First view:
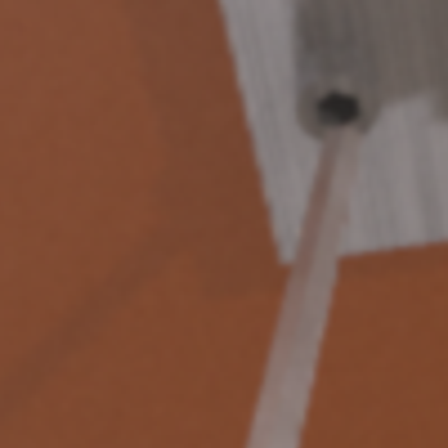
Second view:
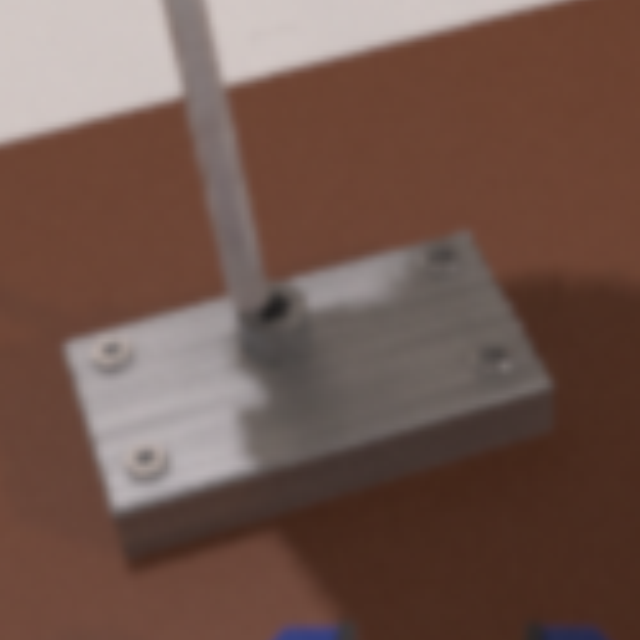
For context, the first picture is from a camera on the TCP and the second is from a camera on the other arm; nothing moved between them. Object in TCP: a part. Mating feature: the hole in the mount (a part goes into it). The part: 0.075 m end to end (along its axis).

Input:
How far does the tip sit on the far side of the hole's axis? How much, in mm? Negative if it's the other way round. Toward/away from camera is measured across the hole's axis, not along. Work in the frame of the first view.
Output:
2

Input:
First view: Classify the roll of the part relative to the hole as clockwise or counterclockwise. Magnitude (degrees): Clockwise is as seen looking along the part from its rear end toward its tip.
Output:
Unclear from this view: somewhere between 36° clockwise and 6° clockwise. A closer look or another angle would help.

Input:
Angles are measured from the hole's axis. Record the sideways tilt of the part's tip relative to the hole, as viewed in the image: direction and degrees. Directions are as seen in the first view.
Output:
Right, 11°

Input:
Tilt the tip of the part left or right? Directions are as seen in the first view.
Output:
Left

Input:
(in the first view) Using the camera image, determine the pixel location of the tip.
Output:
(344,139)

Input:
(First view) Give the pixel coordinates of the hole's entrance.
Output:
(337,110)

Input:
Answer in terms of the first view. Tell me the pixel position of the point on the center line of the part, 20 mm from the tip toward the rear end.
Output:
(313,272)

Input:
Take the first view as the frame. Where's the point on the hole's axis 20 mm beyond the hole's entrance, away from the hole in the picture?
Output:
(345,238)

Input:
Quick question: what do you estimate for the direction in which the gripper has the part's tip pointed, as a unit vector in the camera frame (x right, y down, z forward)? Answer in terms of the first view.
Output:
[0.19, -0.71, 0.67]

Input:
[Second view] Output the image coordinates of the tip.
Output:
(250,303)

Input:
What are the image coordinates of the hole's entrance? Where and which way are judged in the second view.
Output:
(271,307)

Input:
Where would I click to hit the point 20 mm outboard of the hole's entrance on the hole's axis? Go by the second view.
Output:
(248,178)

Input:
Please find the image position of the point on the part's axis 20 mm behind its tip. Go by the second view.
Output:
(217,155)

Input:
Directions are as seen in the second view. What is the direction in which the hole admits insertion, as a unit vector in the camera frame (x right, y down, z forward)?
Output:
[0.06, 0.65, 0.76]

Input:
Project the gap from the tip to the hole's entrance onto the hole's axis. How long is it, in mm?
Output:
2 mm

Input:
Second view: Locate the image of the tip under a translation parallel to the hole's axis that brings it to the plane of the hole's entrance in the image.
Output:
(252,314)

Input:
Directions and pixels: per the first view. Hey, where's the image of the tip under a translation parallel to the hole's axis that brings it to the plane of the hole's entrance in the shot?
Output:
(343,128)

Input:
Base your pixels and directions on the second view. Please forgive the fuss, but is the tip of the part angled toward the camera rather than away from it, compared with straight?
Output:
Yes

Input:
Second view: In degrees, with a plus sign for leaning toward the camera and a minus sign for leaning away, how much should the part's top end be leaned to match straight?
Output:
+11°
